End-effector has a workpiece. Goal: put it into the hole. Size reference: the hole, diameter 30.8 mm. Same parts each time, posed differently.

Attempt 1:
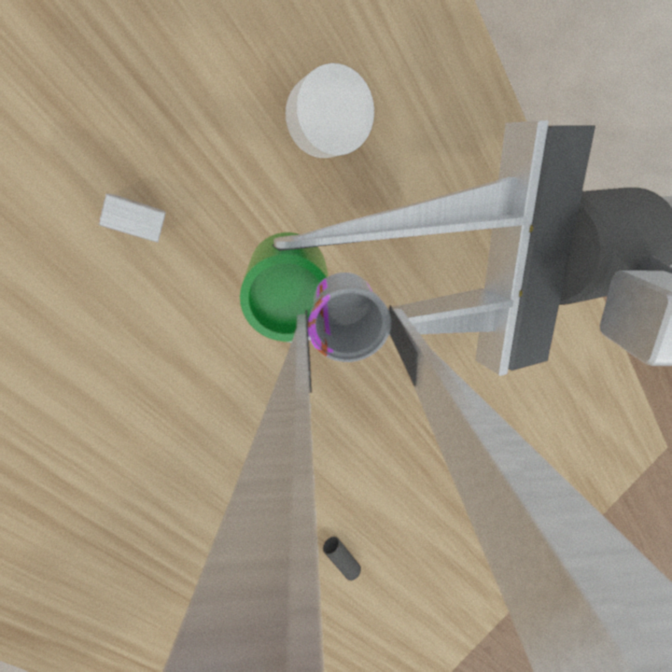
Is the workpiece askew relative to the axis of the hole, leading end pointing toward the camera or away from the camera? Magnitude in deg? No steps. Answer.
4° toward
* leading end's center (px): (343, 300)
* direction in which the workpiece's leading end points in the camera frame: [-0.07, -0.48, 0.88]

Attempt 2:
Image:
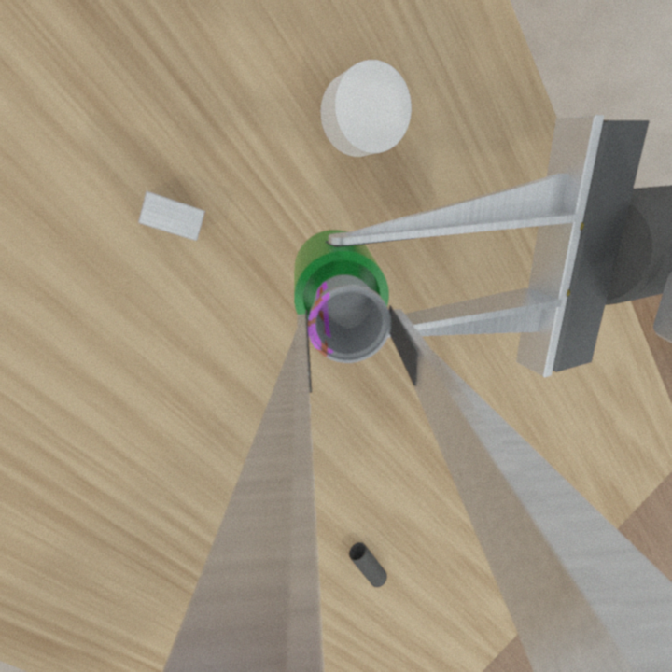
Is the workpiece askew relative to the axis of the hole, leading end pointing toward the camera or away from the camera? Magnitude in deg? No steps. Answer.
0°
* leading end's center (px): (343, 303)
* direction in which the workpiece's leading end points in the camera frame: [-0.07, -0.41, 0.91]

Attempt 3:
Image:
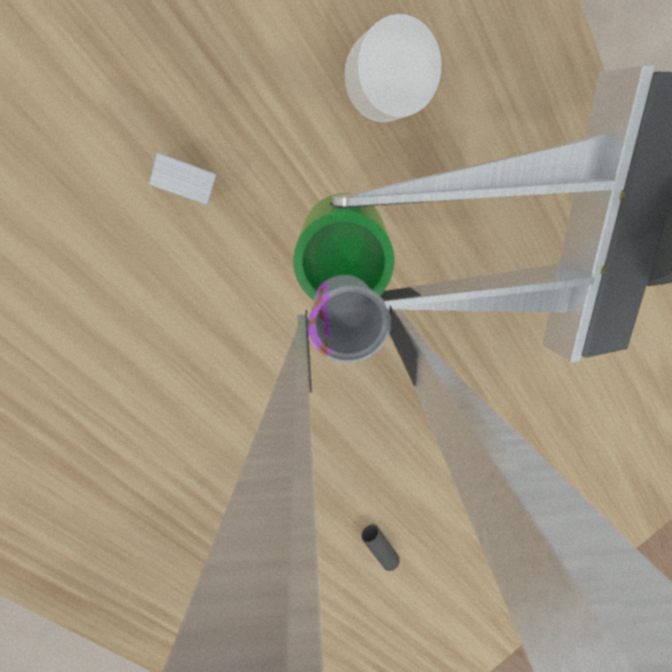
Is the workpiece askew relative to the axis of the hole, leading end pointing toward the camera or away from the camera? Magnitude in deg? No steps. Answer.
2° away
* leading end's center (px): (343, 303)
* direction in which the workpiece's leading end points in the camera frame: [-0.07, -0.41, 0.91]

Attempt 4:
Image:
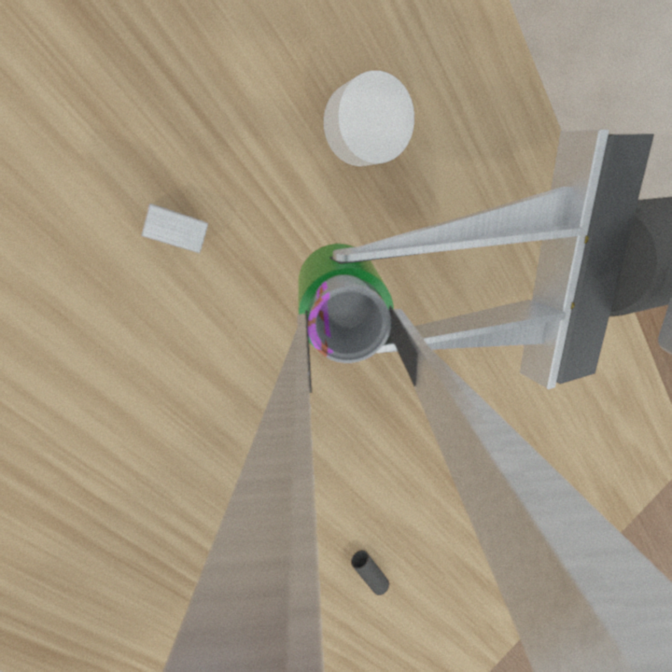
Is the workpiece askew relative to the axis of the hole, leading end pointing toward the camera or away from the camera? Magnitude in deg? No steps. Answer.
0°
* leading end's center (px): (343, 303)
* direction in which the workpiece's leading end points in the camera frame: [-0.07, -0.41, 0.91]

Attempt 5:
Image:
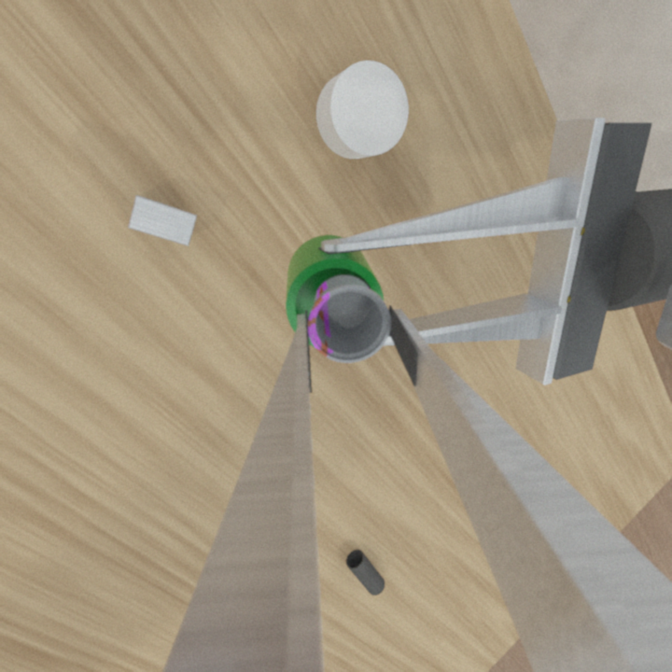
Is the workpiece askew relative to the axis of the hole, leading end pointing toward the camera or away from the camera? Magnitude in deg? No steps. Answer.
0°
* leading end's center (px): (343, 303)
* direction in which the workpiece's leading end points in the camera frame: [-0.07, -0.41, 0.91]

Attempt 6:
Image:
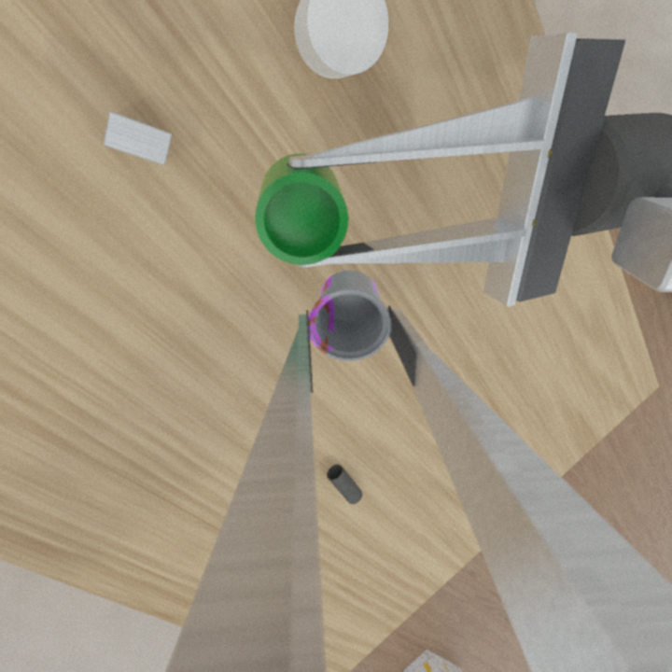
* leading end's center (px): (349, 297)
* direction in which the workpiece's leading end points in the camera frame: [0.04, -0.53, 0.84]
